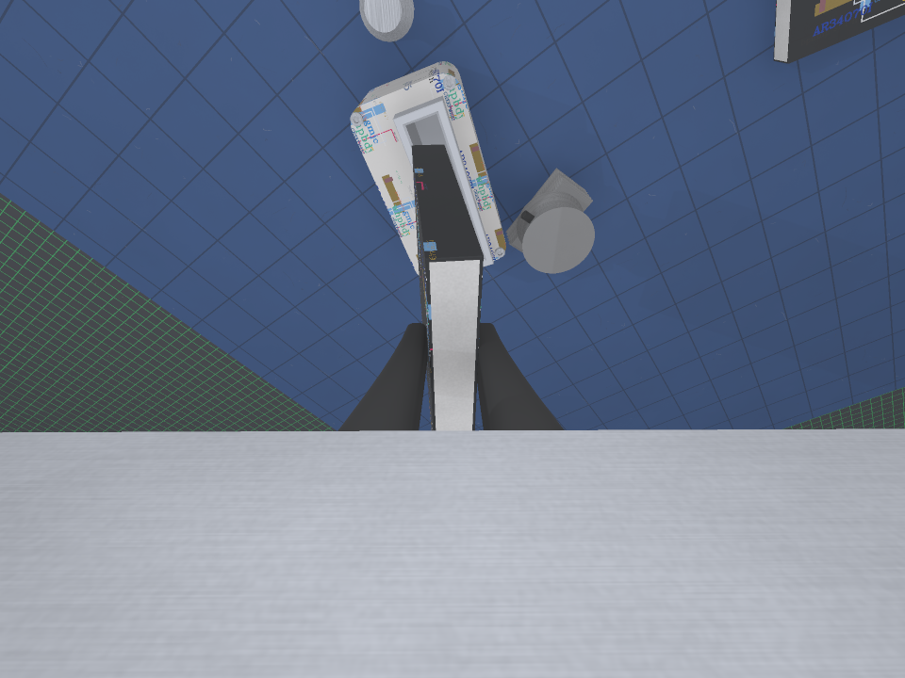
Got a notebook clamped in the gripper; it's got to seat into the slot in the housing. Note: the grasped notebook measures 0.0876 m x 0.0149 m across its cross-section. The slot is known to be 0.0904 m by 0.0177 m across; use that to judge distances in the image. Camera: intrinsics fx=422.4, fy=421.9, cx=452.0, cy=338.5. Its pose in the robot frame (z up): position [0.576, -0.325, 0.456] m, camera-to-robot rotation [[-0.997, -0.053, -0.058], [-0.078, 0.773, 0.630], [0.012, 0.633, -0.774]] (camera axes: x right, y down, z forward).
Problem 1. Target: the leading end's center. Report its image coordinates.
(431, 234)
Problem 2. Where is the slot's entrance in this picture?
(448, 199)
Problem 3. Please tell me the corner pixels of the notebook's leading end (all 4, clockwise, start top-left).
(411, 145), (444, 144), (446, 304), (420, 305)
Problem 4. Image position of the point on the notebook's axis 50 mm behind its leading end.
(438, 284)
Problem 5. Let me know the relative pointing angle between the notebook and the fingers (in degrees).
18°
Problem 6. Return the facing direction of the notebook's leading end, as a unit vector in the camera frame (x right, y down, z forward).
[-0.11, -0.62, 0.78]
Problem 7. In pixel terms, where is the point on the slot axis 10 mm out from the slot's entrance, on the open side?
(448, 206)
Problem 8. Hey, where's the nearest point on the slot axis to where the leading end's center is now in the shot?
(449, 230)
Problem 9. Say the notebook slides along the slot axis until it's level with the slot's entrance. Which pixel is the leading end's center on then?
(433, 204)
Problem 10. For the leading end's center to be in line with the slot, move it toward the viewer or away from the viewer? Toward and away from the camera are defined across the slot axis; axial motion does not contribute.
Toward
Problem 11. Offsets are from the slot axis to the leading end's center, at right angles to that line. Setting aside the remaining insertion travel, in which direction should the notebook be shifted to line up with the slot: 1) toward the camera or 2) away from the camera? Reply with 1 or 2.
1
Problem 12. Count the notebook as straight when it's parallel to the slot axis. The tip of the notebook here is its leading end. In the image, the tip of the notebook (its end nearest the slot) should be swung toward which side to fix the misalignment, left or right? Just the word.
right
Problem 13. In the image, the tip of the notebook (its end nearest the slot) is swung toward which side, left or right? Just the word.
left
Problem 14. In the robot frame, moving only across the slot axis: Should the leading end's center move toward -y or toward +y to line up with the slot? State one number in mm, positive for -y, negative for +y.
+3.2
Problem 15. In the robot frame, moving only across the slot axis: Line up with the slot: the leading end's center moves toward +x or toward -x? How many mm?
-x, 9.2 mm
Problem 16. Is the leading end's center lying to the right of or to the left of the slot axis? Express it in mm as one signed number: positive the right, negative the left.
-9.3
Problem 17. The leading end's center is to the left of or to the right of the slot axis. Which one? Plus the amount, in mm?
Left, 9.3 mm
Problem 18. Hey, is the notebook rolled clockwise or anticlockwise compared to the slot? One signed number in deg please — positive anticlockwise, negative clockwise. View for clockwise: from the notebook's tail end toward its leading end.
-19
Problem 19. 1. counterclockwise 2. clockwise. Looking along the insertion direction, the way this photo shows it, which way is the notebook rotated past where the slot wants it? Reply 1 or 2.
2
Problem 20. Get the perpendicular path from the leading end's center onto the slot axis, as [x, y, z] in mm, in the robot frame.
[-9.2, -3.2, 0.0]
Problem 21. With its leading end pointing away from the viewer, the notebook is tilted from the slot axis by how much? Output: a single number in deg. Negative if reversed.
+1
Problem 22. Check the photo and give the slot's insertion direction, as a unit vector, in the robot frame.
[0.00, 0.00, -1.00]
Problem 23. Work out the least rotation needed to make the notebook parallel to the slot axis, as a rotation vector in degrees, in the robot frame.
[-1, 5, 0]
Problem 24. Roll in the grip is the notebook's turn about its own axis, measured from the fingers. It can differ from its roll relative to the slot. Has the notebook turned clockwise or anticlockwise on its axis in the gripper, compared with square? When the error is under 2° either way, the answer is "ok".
ok
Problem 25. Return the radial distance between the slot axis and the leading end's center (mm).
9.8 mm
